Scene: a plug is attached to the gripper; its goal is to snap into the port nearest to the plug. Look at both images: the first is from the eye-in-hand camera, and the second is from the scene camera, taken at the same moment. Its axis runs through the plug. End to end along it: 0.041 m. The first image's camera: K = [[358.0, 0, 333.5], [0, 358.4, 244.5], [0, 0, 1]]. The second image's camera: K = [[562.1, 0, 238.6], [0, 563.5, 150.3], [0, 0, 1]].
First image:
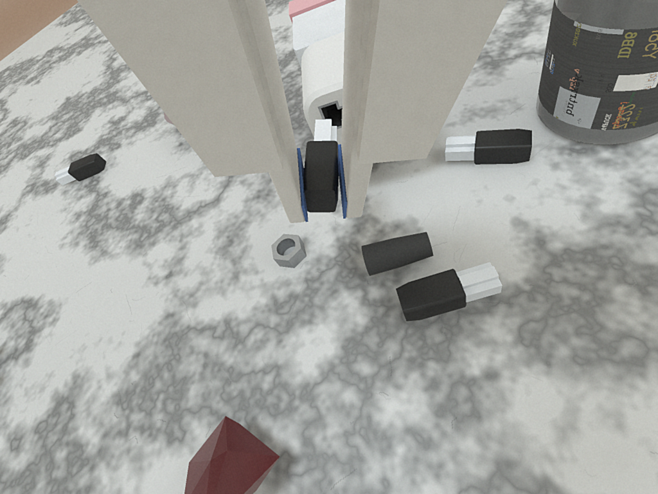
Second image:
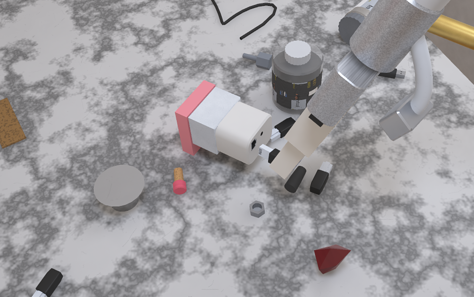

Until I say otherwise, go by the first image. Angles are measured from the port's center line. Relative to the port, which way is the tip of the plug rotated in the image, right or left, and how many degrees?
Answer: Right, 6 degrees

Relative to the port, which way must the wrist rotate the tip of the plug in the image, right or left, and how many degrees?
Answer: Left, 6 degrees

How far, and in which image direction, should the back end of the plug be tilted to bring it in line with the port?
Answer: 6° to the right

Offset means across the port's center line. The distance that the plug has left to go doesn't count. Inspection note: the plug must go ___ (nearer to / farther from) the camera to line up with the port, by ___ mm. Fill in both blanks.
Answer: Farther from, 1.6 mm

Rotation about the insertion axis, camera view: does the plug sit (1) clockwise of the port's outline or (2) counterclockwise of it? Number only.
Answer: 1

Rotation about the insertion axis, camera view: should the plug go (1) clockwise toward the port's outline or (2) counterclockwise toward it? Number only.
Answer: 2

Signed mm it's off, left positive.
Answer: 4.2 mm
